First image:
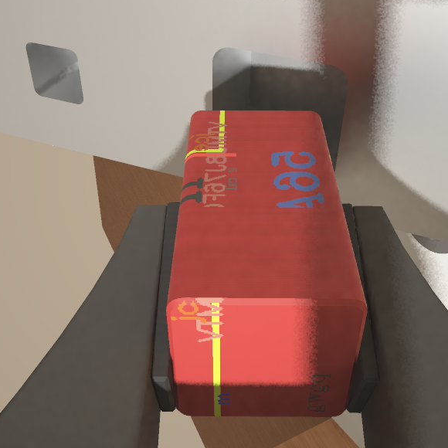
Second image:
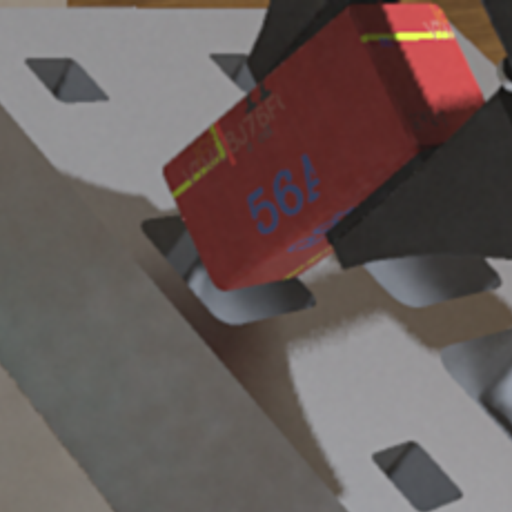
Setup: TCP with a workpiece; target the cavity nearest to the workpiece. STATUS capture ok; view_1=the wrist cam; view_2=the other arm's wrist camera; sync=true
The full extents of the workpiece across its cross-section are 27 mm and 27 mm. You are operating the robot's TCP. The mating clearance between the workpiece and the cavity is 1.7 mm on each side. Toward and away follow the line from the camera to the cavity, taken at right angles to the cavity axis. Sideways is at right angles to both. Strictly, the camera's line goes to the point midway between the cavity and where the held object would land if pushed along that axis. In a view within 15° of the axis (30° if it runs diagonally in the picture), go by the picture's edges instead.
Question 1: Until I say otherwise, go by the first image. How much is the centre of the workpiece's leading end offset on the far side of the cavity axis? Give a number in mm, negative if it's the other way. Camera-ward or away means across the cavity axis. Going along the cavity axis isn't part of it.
5.6

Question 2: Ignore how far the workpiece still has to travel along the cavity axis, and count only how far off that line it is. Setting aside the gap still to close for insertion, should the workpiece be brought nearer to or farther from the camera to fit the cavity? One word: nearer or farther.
nearer

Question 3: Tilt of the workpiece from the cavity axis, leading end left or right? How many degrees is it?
left, 18.6 degrees

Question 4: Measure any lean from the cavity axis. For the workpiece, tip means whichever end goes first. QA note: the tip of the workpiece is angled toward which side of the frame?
Left

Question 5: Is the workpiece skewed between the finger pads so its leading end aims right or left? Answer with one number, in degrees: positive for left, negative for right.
0.0
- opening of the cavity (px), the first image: (274, 118)
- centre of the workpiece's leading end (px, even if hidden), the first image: (254, 163)
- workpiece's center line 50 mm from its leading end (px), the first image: (263, 356)
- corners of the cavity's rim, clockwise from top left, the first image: (212, 44), (350, 68), (332, 187), (212, 159)
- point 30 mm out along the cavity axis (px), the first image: (226, 193)
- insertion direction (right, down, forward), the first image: [0.36, -0.54, 0.77]
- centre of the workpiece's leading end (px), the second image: (232, 222)
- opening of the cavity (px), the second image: (229, 263)
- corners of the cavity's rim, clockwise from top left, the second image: (132, 220), (234, 207), (323, 305), (224, 327)
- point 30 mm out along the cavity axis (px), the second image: (301, 143)
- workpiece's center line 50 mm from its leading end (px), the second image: (421, 77)
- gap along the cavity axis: 10.7 mm
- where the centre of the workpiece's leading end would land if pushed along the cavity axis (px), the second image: (208, 264)
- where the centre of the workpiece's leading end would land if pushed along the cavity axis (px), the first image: (269, 139)

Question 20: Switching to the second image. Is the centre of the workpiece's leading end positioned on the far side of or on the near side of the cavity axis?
near side

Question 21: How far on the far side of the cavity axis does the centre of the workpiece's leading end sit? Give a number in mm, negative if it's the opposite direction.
-4.4

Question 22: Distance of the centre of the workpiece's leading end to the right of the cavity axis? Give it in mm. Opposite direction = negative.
-3.7
